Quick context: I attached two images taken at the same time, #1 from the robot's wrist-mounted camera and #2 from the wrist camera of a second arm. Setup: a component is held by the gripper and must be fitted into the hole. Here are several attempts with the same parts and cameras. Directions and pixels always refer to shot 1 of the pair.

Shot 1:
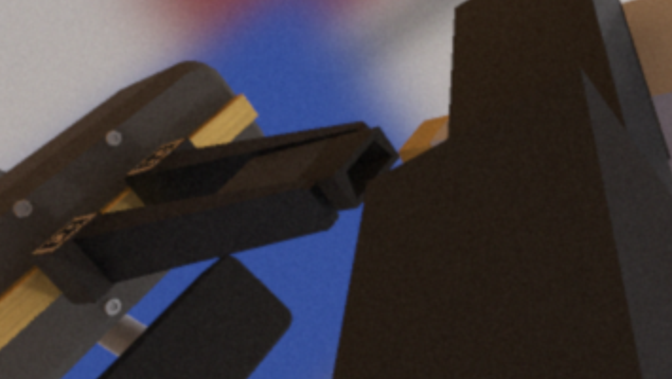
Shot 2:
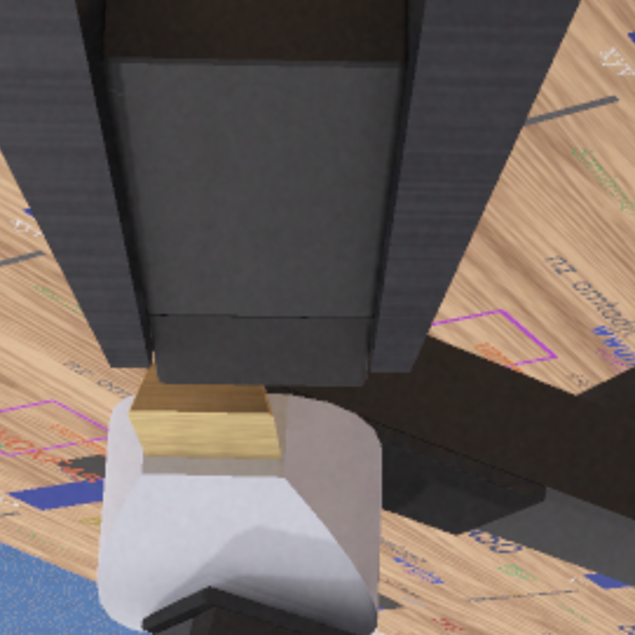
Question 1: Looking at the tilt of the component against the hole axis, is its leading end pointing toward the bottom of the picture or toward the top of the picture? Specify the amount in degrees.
1° up
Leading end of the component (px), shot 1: [416, 145]
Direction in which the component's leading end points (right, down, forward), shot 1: [-0.70, 0.17, 0.70]

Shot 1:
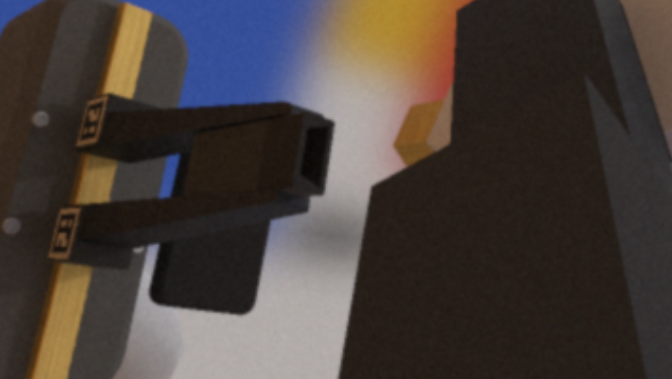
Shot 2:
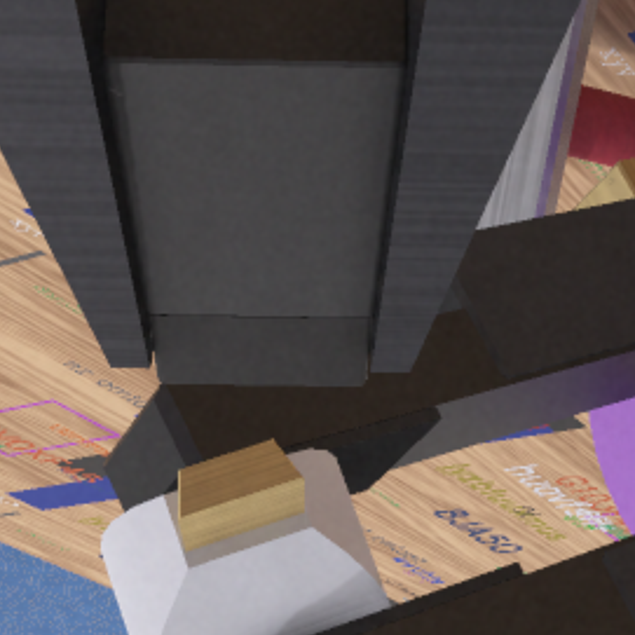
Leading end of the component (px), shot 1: [408, 132]
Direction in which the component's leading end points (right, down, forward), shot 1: [-0.72, 0.12, 0.69]

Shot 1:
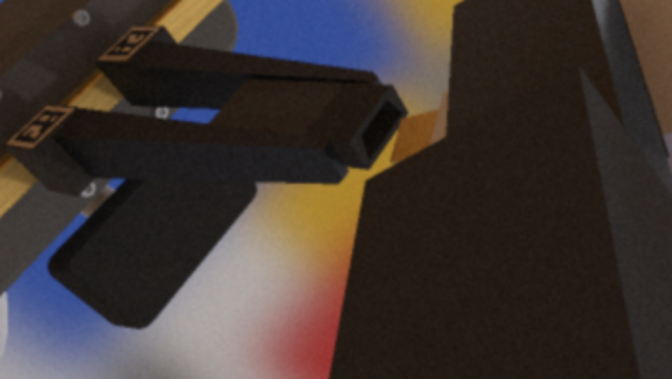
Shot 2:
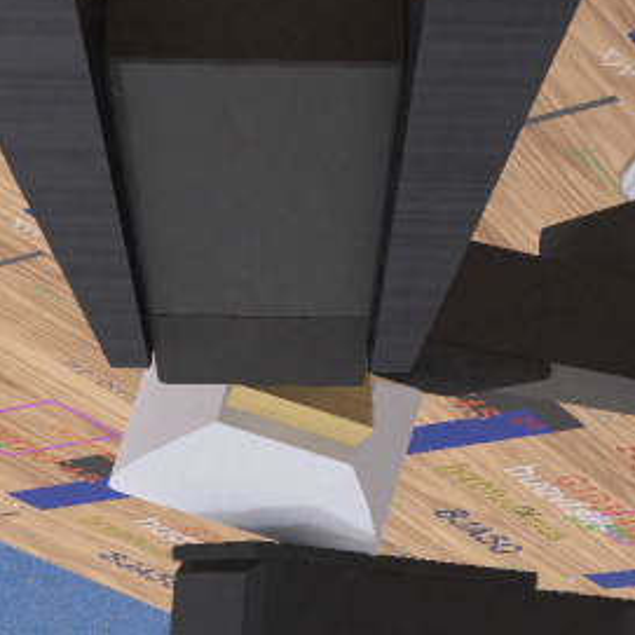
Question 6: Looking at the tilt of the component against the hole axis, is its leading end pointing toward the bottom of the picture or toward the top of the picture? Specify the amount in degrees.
13° down
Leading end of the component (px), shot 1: [403, 146]
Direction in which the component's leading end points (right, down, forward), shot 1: [-0.75, 0.19, 0.64]

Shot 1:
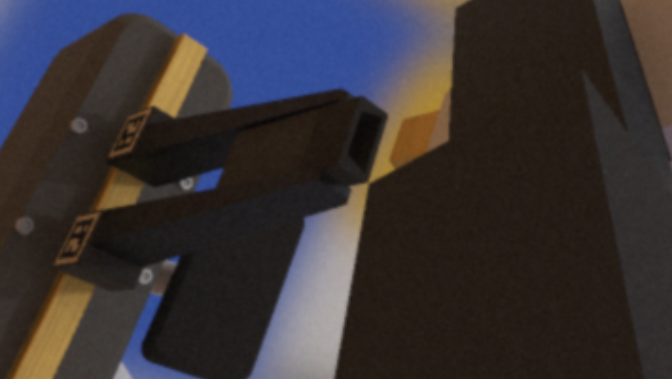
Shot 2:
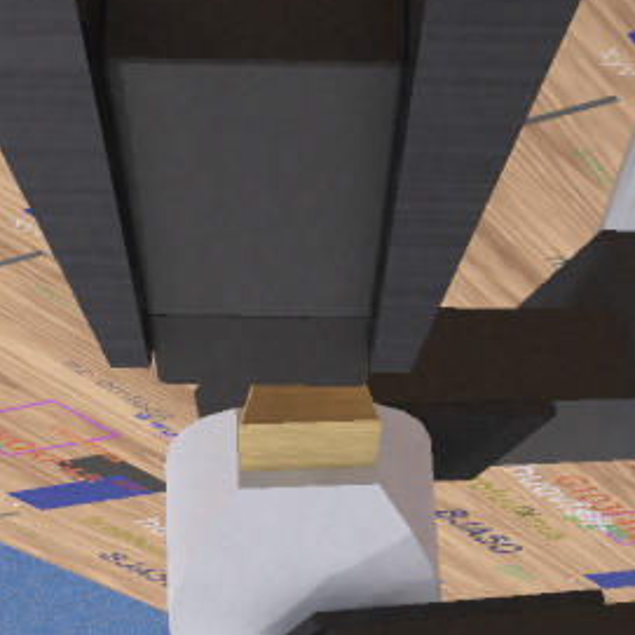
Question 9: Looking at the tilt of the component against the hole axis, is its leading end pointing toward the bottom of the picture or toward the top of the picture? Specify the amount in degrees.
0°
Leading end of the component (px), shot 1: [403, 146]
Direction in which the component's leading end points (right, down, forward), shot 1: [-0.75, 0.19, 0.64]

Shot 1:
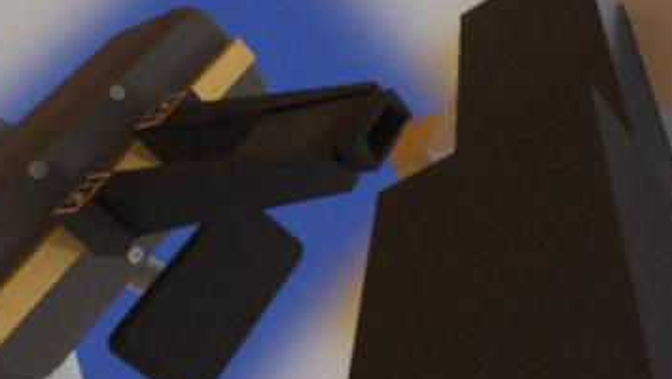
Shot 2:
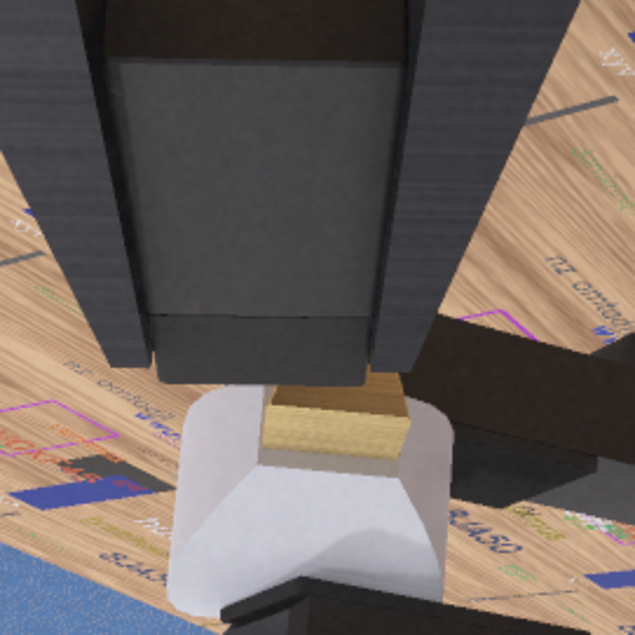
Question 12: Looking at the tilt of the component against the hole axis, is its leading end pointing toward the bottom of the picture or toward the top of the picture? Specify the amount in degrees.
3° down
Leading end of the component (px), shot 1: [404, 147]
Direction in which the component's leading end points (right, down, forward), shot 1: [-0.75, 0.19, 0.64]

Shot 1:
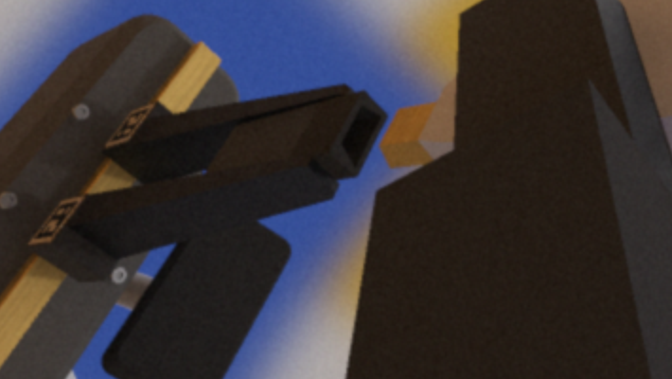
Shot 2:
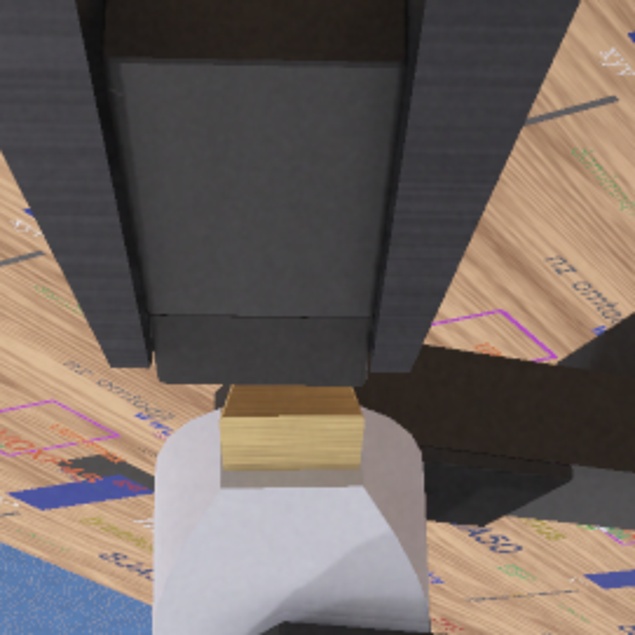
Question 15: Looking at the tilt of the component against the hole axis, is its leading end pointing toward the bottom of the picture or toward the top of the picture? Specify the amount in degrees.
2° up
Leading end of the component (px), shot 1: [394, 135]
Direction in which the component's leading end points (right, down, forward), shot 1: [-0.78, 0.14, 0.61]
